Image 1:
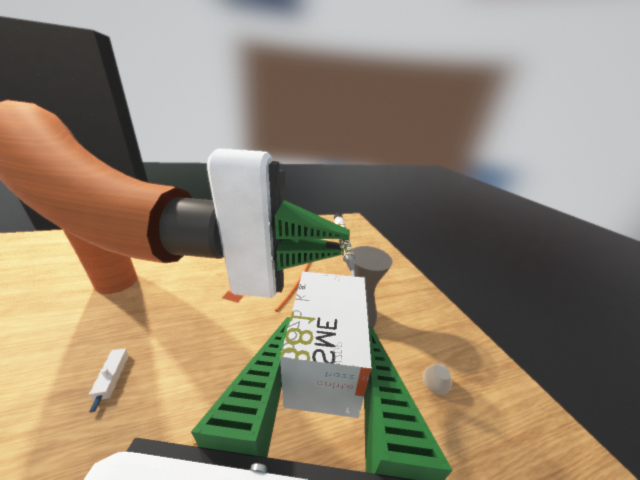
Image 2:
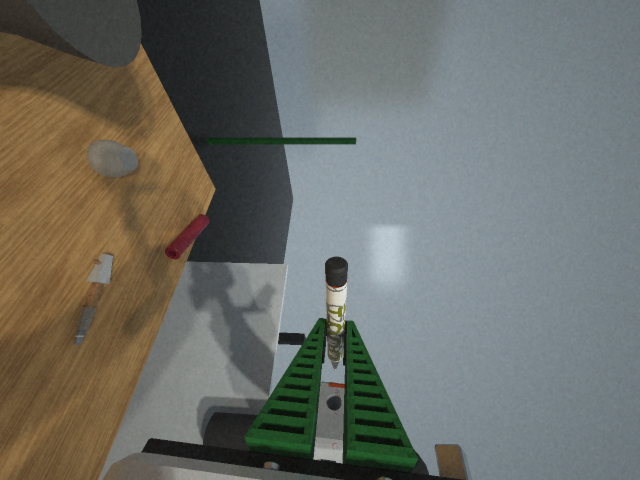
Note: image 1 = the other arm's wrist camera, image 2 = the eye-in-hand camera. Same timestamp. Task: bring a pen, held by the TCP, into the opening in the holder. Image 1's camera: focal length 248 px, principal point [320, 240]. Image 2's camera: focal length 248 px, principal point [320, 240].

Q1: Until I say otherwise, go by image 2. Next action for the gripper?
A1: Swing the pen's back end 9 deg away from the viewer, pivoting on its leading end. Shift the pen 0.8 mm to the right and 9.9 mm toward the viewer. Then slide it straight in.
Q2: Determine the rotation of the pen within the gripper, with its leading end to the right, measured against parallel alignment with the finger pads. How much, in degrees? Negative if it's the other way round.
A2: +1
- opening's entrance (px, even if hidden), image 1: [338, 293]
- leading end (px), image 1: [353, 276]
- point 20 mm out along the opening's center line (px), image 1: [339, 274]
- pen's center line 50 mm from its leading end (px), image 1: [344, 240]
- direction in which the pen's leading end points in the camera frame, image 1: [0.05, 0.50, -0.87]
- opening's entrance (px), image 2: [334, 401]
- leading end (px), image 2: [334, 370]
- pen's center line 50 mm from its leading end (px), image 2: [335, 329]
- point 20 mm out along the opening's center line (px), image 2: [335, 385]
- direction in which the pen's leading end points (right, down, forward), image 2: [0.03, 0.77, 0.64]
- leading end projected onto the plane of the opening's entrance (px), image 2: [333, 386]
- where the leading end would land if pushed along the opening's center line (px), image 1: [354, 296]
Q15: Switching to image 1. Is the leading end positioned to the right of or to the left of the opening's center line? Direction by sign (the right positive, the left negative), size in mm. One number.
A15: +9.9
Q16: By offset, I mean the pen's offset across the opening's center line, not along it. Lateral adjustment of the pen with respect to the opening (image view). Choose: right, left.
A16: Left
